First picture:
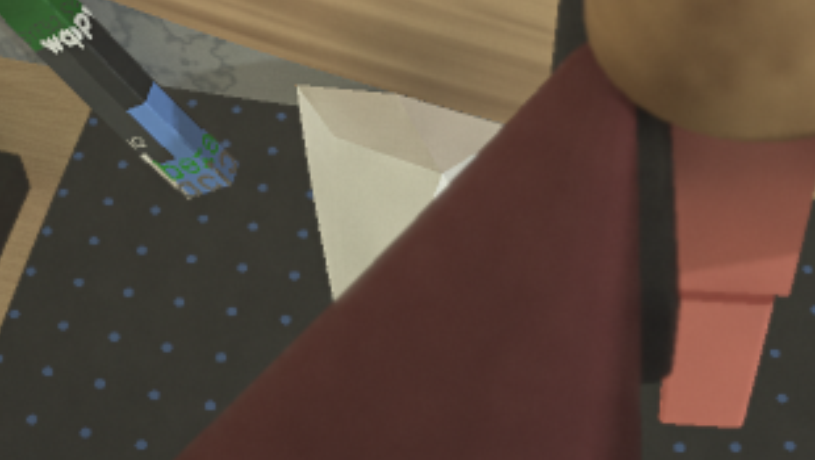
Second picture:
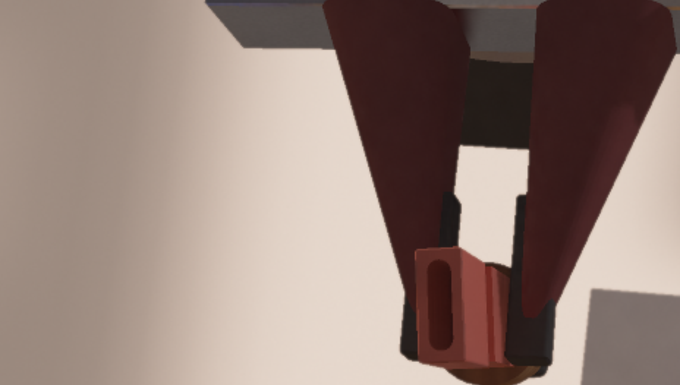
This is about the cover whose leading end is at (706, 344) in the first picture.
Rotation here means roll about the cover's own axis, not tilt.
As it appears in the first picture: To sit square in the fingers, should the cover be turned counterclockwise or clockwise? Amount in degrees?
5 deg counterclockwise

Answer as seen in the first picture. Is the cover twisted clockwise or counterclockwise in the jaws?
Clockwise

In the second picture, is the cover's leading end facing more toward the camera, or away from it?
Toward

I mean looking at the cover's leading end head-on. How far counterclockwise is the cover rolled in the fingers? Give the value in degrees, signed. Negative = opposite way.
5
